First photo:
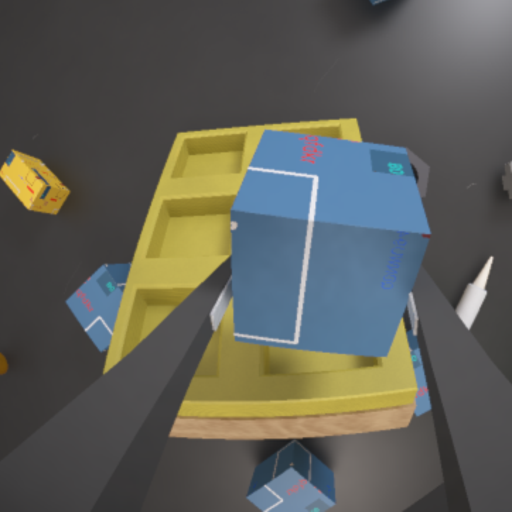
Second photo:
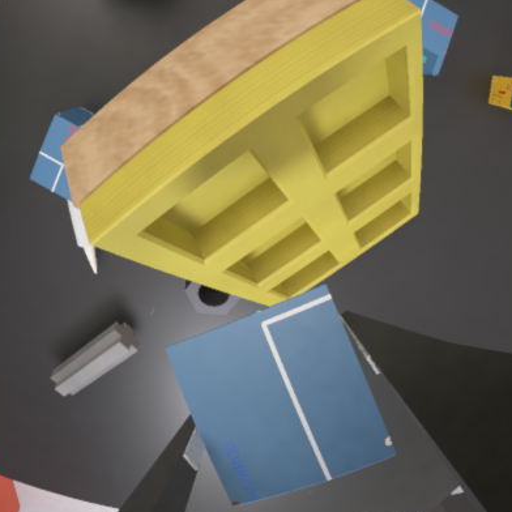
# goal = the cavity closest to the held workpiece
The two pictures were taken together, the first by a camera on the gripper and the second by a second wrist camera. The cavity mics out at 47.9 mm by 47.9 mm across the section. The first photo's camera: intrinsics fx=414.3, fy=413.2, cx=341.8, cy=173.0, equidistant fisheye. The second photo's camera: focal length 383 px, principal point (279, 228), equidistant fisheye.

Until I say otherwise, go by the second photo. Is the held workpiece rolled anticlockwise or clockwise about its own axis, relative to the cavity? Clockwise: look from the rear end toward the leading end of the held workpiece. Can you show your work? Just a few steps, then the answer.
Across its leading end, its midline runs from (195, 341) to (327, 288)
Matched to the cavity, that would run from (198, 340) to (326, 287)
So it's rolled about 6° clockwise
Final answer: clockwise
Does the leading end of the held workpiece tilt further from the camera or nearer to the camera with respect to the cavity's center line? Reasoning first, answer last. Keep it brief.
If it were straight, the held workpiece would be seen about 75° from end-on
It's seen about 87° from end-on
Its rear end leans 87 - 75 = 12° further from the camera, so its leading end points nearer to the camera
Final answer: nearer
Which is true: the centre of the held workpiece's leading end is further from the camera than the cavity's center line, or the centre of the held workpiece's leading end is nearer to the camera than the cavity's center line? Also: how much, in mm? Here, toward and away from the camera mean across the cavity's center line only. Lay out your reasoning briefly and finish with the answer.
The second photo: leading end at (259, 316), cavity at (223, 216)
The first photo: leading end at (315, 297), cavity at (317, 321)
Let g be the gap along the axis, d the offset away from the second photo's camera, and s the offset to the right in the second photo
s ≈ -6.0 mm
In the second photo it looks 31.5 mm out along the axis: 0.86 g + 0.51 d + 0.01 s = 31.5
In the first photo it looks 8.1 mm out along the axis: 0.51 g + 0.82 d + 0.26 s = 8.1
Solving: g = 47.1 mm, d = -17.5 mm
Final answer: nearer, 17.5 mm
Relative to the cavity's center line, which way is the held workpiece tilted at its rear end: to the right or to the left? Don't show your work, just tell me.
left
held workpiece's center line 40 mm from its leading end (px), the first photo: (330, 196)
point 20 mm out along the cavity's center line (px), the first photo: (313, 296)
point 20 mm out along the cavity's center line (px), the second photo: (246, 257)
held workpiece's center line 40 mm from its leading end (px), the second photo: (308, 434)
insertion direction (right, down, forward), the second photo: [-0.49, -0.77, 0.42]
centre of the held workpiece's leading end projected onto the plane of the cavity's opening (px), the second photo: (198, 202)
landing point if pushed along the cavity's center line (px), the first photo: (323, 358)
